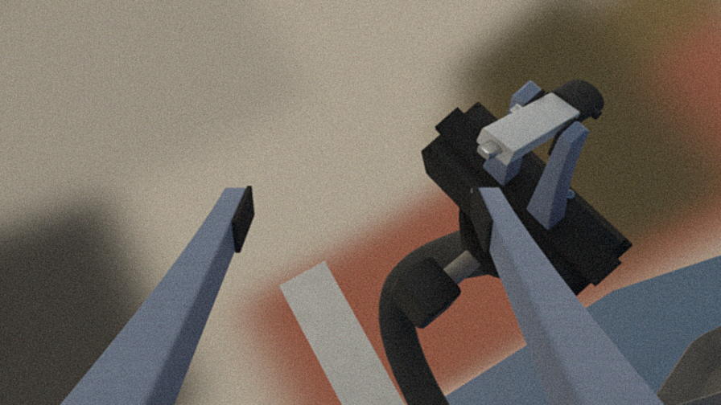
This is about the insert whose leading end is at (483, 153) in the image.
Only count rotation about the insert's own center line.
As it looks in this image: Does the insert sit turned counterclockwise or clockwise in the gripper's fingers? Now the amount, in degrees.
Counterclockwise, 7°

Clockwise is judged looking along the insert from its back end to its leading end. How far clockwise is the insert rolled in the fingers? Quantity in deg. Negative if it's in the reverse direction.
7
